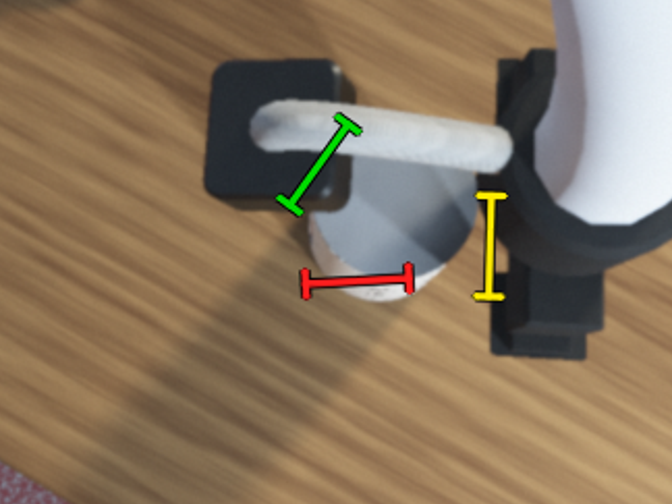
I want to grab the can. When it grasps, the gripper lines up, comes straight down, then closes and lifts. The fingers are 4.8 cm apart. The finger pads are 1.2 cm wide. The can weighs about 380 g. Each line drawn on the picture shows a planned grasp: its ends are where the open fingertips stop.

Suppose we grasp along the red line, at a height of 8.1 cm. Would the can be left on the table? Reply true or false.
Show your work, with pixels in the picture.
Open fingertips: [305, 283] and [408, 278]
Way in: a finger hits the can at [416, 254].
Answer: true
